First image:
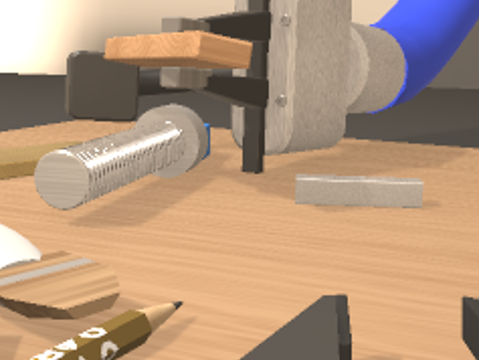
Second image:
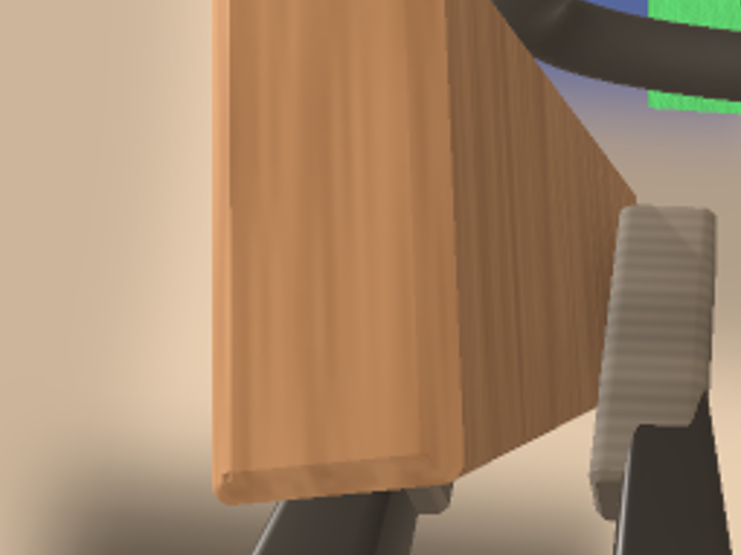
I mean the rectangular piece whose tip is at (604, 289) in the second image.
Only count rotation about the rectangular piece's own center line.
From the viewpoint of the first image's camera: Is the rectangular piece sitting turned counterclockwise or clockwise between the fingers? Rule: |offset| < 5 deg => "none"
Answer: clockwise
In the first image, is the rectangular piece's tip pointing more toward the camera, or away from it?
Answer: toward
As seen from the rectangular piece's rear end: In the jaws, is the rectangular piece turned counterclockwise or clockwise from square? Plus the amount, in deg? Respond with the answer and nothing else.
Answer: counterclockwise, 7 deg
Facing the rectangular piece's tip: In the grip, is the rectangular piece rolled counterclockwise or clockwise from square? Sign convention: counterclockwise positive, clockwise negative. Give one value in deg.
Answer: -7
